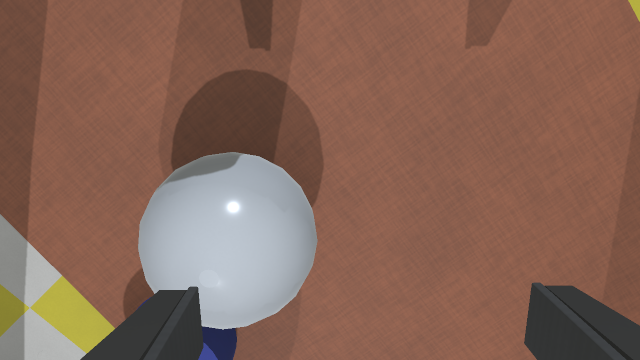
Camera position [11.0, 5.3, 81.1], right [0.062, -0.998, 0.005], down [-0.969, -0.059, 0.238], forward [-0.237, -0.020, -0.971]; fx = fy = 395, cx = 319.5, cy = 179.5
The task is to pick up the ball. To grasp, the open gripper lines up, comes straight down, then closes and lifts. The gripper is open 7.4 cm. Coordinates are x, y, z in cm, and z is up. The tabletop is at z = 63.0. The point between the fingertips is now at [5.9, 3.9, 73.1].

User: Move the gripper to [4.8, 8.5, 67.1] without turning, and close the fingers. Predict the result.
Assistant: It's held firmly, and lifts cleanly.
